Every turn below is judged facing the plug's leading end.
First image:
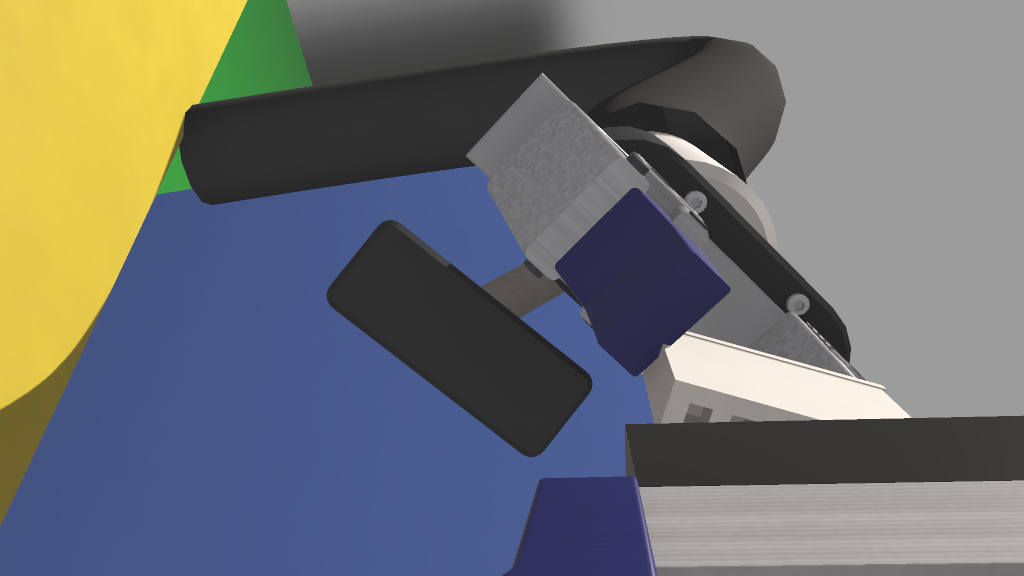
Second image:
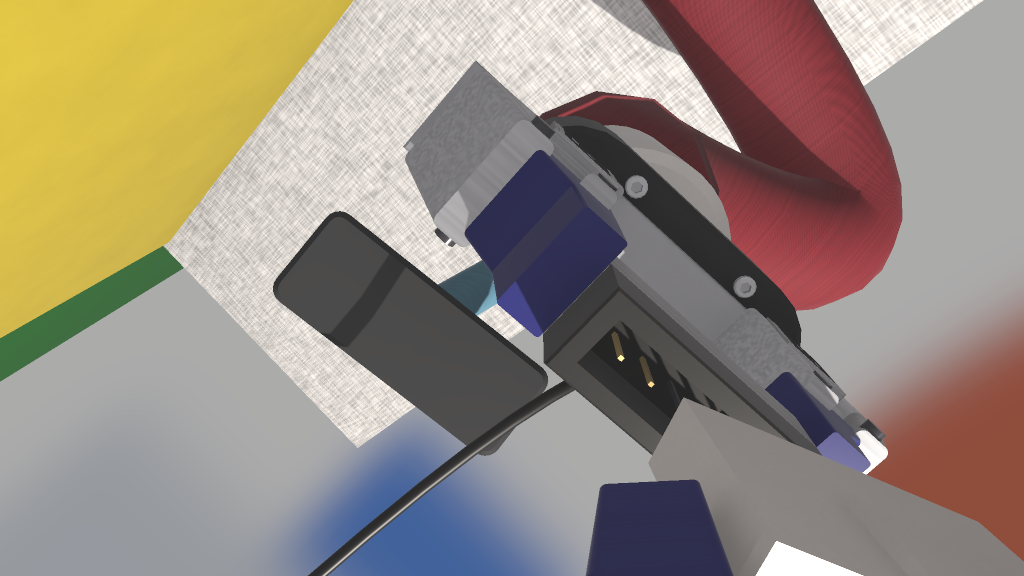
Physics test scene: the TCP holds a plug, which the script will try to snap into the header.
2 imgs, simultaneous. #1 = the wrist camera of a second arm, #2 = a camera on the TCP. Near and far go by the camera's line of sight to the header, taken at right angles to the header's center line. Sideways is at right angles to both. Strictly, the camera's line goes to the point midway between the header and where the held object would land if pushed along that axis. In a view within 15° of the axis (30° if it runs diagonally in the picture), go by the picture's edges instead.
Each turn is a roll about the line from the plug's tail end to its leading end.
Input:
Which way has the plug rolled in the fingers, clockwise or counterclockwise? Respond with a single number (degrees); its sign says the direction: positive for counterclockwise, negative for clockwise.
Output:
29
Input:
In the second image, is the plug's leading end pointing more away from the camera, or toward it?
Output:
away
